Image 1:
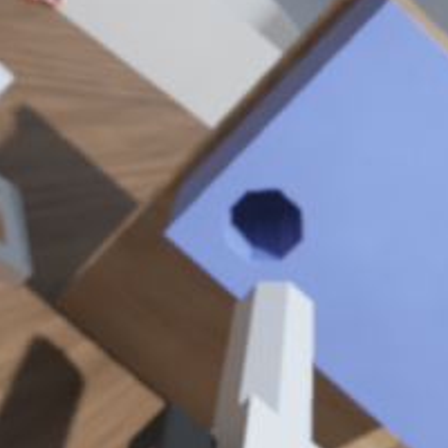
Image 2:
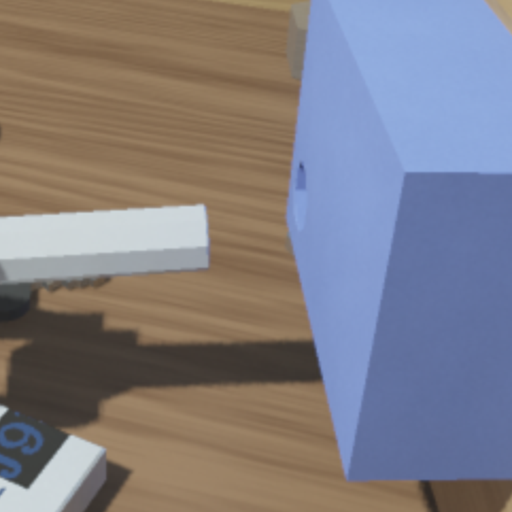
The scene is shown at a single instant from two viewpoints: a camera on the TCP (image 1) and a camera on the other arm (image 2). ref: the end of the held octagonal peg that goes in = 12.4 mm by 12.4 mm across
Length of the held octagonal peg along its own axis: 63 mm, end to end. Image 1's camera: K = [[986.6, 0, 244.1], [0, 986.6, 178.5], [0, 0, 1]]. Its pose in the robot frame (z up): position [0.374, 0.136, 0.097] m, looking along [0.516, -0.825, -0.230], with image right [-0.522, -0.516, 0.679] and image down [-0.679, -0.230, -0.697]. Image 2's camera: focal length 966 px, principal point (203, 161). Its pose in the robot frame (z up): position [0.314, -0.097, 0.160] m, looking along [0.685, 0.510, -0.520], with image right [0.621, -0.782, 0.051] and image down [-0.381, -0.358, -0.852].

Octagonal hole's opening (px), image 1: (264, 226)
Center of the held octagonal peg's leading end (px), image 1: (274, 315)
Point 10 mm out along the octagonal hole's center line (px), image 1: (262, 245)
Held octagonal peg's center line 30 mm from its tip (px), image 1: (263, 420)
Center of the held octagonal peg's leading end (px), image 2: (207, 237)
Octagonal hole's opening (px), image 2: (300, 196)
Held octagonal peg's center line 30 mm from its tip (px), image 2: (55, 247)
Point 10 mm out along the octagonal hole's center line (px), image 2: (251, 196)
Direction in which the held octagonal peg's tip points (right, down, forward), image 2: [1.00, -0.06, 0.05]
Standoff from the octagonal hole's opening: 19.2 mm
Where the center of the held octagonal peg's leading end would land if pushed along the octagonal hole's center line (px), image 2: (303, 238)
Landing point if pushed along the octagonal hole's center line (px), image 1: (275, 272)
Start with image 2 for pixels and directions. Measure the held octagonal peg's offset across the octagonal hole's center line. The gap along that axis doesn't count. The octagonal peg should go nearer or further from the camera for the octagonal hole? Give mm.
Further, 3.3 mm.
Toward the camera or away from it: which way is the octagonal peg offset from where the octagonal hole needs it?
Toward
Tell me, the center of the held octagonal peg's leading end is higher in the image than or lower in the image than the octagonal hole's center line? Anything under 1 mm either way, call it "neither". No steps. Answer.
Lower
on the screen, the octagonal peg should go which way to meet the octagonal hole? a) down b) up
b
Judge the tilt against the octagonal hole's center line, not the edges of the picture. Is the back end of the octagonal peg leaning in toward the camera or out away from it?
away
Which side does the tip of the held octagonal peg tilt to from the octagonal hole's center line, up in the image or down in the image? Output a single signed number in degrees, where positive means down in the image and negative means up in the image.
-4
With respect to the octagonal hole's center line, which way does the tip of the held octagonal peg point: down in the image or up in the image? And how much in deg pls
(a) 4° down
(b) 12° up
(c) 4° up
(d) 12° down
c
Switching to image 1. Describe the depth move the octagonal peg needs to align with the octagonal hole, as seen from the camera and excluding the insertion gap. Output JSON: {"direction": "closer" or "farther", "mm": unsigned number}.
{"direction": "closer", "mm": 8.8}
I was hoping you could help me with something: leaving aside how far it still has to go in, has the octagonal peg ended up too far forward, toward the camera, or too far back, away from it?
back
